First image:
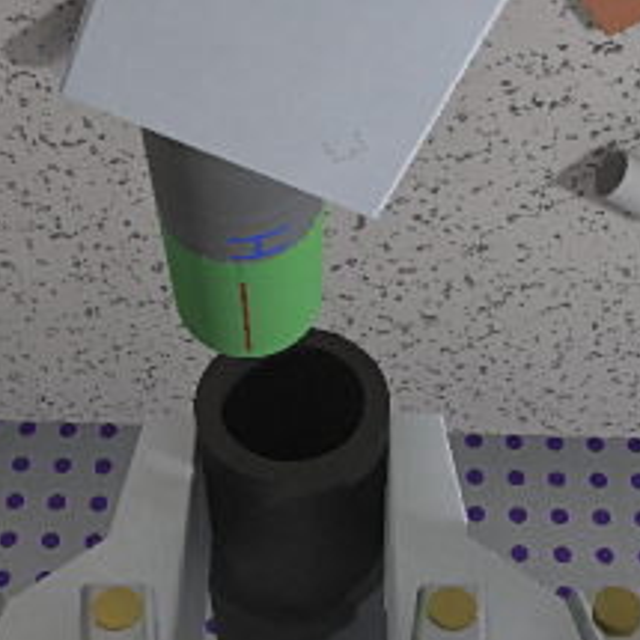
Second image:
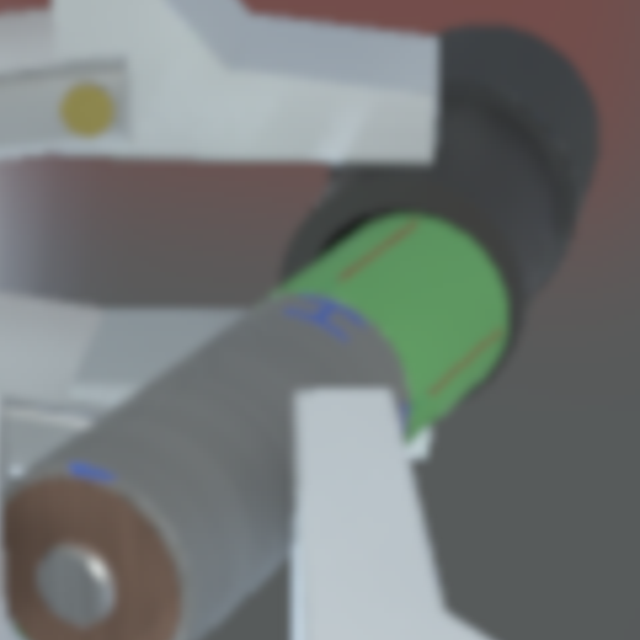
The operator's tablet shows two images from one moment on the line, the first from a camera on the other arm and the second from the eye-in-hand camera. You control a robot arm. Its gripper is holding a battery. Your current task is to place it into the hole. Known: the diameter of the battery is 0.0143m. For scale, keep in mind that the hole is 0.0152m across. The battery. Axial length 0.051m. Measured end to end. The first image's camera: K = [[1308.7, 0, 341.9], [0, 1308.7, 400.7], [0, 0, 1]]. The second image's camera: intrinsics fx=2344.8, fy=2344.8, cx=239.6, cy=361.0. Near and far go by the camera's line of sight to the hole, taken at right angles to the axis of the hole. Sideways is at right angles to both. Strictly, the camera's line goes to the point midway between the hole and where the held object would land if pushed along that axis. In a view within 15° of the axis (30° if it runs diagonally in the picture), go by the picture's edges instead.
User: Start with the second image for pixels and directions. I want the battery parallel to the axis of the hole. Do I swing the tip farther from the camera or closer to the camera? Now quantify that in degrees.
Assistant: 7° farther
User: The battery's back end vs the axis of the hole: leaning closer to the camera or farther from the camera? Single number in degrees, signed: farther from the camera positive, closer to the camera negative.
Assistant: 7
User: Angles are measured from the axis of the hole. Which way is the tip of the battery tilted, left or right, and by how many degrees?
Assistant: Right, 12 degrees
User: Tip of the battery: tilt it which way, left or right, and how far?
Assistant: 12° to the left
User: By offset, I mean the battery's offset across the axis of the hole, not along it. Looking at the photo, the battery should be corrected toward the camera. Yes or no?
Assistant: No
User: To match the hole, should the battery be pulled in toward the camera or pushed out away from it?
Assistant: Pushed out
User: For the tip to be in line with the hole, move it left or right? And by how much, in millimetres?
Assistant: 1.7 mm left
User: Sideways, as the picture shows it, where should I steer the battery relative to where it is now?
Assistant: Further left
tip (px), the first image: [248, 293]
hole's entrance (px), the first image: [292, 400]
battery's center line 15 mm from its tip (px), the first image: [241, 211]
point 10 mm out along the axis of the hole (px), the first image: [288, 338]
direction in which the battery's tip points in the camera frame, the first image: [-0.02, 0.40, 0.92]
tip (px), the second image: [420, 304]
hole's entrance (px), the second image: [400, 297]
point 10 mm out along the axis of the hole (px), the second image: [378, 338]
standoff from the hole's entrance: 12.5 mm
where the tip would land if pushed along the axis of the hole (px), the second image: [445, 254]
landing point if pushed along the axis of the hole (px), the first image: [255, 373]
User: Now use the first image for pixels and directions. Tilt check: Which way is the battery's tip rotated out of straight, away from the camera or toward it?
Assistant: The tip is rotated 14° away from the camera.
